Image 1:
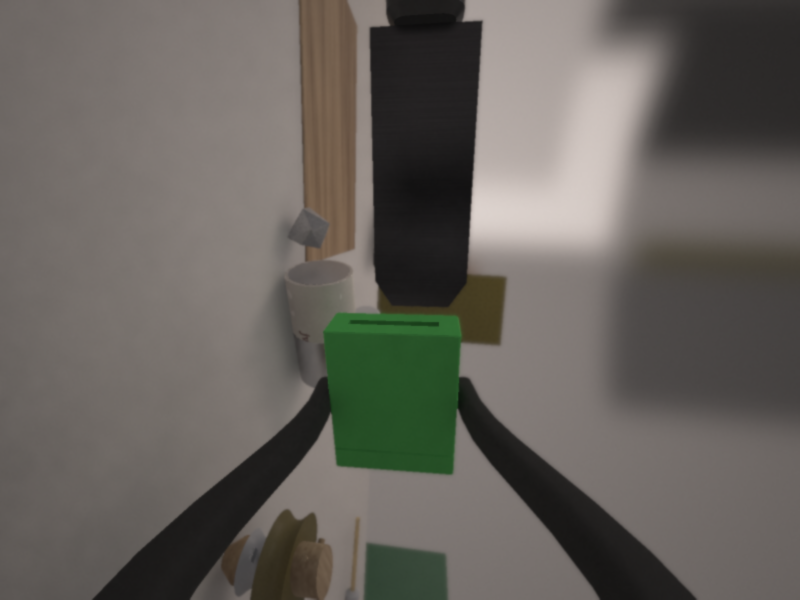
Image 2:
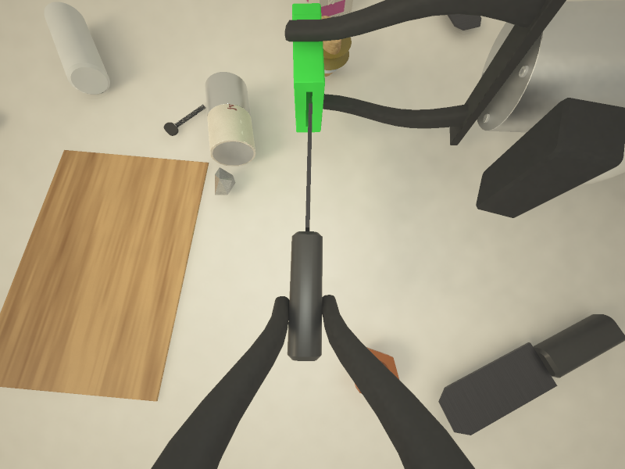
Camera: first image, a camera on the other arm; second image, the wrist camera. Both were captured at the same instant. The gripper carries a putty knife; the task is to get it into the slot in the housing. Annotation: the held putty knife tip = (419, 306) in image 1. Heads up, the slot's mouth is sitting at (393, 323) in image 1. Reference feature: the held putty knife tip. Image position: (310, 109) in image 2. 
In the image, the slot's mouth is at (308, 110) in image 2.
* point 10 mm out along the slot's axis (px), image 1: (392, 293)
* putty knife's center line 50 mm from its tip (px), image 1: (423, 128)
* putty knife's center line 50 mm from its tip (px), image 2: (308, 192)
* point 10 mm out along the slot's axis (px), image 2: (309, 125)
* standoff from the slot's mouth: 6.2 mm
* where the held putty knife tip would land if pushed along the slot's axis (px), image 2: (310, 100)
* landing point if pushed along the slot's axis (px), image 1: (419, 324)
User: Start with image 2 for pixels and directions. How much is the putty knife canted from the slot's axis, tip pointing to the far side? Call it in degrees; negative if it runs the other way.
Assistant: 0.5
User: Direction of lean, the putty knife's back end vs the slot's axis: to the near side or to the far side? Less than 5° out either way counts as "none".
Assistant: none
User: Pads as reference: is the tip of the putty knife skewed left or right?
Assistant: right
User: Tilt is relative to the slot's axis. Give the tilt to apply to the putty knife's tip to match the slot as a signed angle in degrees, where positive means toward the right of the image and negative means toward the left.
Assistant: -3.0°
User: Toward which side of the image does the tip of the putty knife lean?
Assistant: Right
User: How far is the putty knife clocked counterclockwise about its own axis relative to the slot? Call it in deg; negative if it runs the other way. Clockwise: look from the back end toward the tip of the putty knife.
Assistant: 0.0
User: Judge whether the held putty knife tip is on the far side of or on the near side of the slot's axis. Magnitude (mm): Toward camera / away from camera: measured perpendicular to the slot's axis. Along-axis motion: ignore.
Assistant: near side, 8.5 mm
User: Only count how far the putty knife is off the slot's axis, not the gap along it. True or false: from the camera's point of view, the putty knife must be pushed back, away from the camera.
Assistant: True
